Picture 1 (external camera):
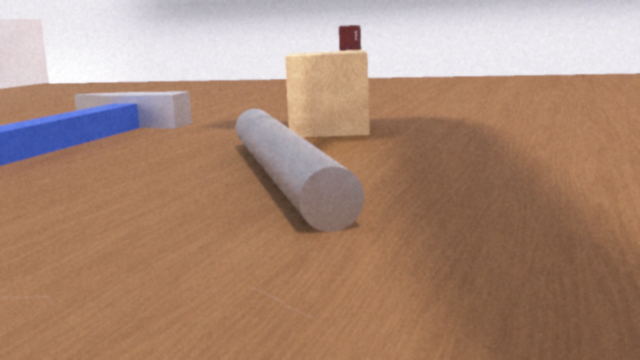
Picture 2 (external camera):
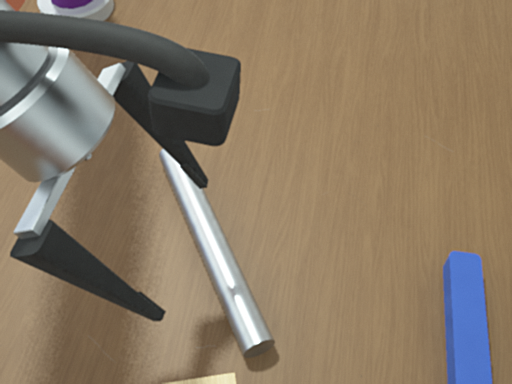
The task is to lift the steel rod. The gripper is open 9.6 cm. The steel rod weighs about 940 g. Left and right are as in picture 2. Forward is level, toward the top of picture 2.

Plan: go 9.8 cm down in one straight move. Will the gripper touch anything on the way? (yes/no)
yes
